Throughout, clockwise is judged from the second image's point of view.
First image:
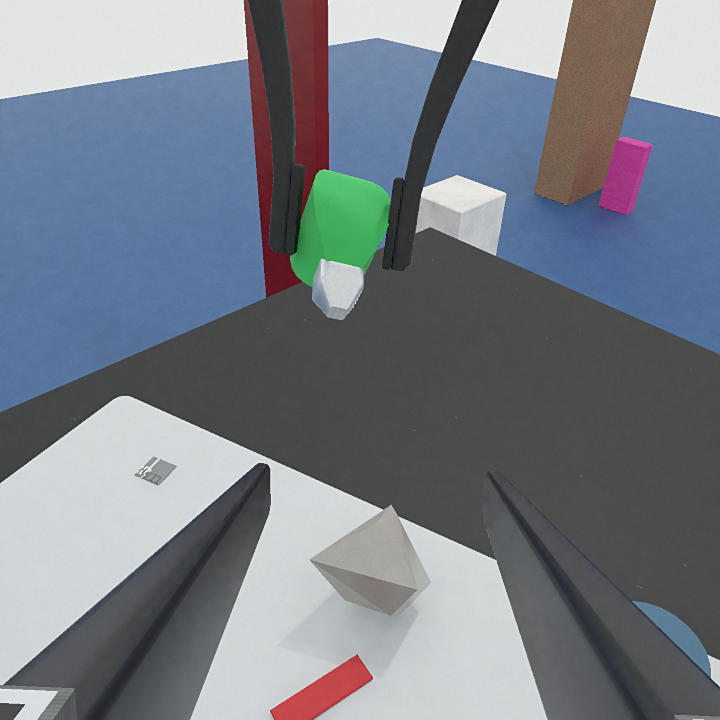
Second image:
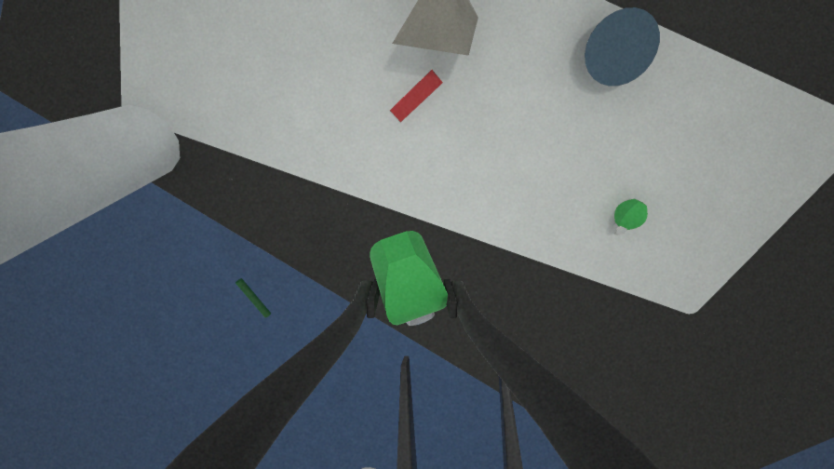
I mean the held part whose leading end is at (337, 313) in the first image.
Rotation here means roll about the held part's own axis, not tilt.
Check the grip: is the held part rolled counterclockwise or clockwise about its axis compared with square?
Counterclockwise
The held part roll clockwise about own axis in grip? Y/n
No
